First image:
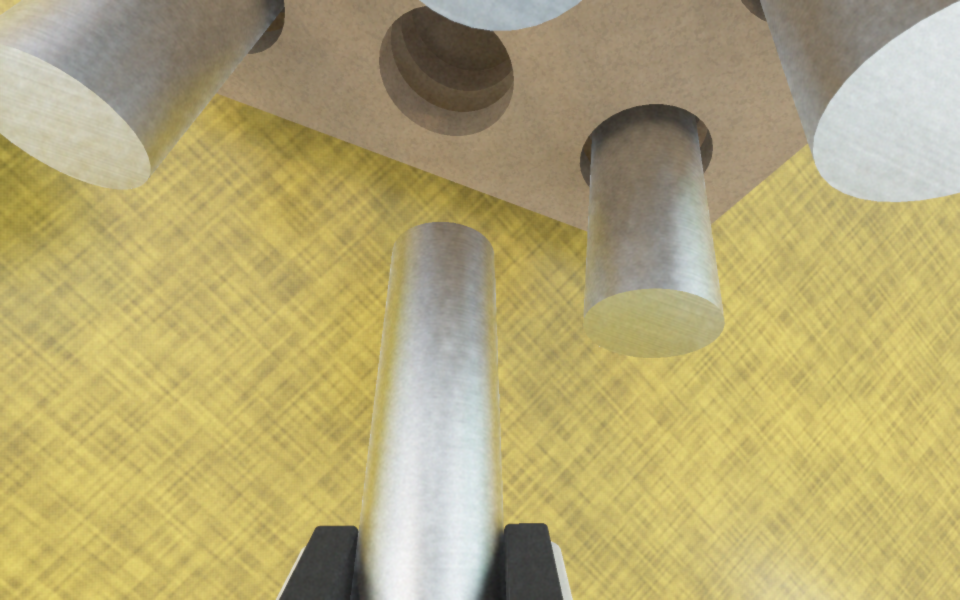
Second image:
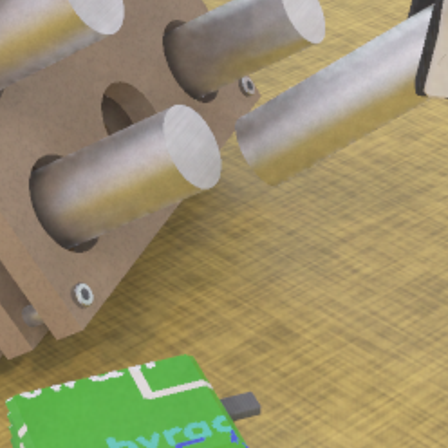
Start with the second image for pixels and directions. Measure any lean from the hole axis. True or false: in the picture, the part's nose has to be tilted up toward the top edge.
True
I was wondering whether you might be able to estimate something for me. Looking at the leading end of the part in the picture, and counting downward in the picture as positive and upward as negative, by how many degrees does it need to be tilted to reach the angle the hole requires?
-6°
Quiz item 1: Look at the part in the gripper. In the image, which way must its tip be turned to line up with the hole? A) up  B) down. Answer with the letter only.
A
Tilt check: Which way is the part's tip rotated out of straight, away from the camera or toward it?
The tip is rotated 8° toward the camera.
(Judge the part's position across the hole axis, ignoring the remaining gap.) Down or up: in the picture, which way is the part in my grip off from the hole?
down
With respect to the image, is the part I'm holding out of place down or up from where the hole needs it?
down
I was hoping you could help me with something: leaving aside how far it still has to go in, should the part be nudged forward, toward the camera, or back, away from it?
forward
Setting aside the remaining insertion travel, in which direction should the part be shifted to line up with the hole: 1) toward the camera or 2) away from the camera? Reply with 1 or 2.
1
